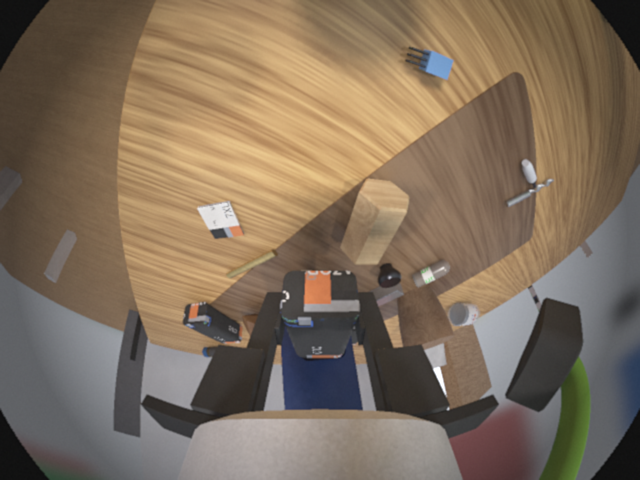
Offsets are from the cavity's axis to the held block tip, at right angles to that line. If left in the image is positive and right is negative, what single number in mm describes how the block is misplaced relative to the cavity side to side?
+2.6 mm
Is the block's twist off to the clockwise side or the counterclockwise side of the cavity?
clockwise
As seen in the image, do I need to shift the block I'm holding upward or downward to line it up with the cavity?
upward
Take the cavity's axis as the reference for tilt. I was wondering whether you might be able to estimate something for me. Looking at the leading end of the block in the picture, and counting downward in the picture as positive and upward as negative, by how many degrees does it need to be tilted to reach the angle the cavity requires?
-2°
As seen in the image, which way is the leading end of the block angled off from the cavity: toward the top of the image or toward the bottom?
bottom
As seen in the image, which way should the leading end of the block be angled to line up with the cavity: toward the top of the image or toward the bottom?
top
